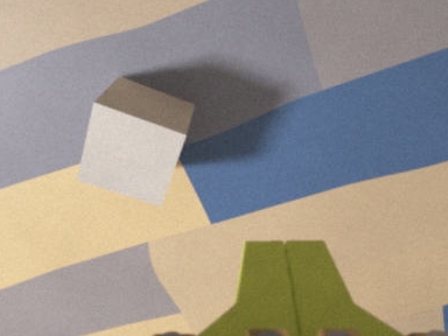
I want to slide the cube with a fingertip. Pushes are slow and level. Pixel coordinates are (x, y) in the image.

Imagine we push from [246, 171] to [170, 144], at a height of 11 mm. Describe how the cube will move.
It slides along with almost no turn.
